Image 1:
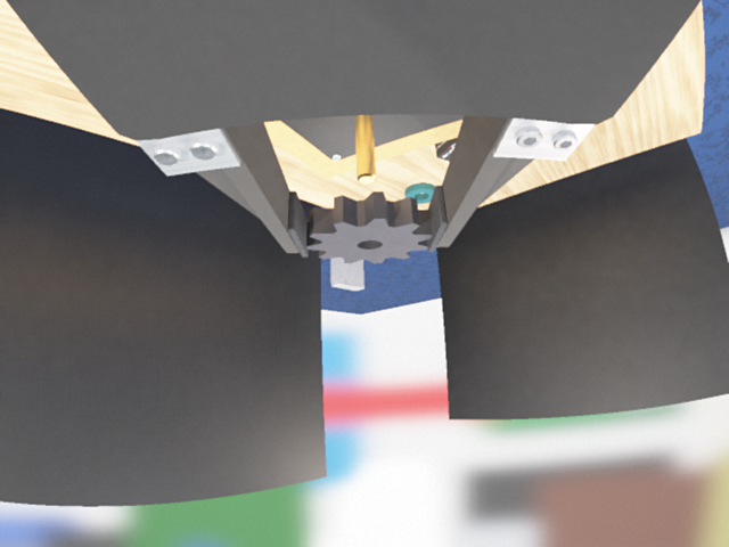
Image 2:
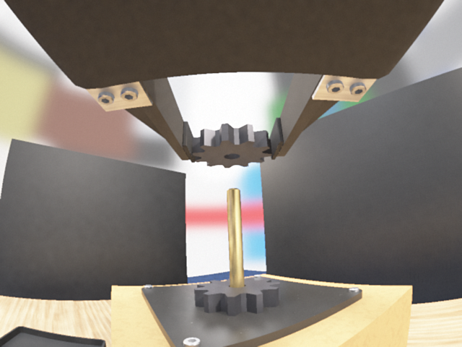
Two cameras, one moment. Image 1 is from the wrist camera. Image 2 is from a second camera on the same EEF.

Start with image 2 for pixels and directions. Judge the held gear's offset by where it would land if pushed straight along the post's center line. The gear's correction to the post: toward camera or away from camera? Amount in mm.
Away from camera, 1.5 mm.
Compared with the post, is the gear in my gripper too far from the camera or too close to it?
It's too close to the camera.
